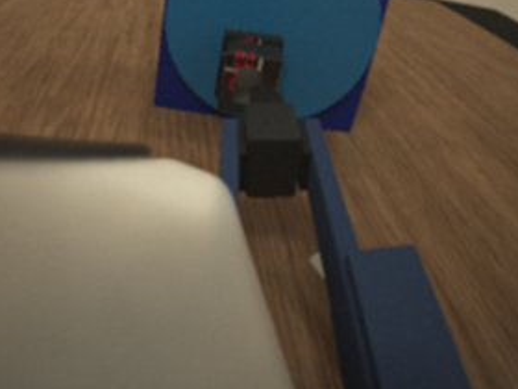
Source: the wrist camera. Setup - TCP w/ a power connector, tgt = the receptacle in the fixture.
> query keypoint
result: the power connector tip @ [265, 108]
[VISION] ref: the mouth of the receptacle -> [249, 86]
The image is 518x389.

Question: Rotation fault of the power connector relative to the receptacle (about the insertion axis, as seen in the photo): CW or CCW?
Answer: CCW

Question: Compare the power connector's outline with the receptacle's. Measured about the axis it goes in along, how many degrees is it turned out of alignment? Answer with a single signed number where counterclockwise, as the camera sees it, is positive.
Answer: +9 degrees

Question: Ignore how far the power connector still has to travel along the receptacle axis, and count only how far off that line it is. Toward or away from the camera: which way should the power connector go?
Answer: Away from the camera

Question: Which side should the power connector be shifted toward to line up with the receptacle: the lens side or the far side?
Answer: the far side
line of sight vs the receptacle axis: 27 deg
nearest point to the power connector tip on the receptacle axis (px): [251, 121]
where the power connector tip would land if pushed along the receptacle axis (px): [260, 75]
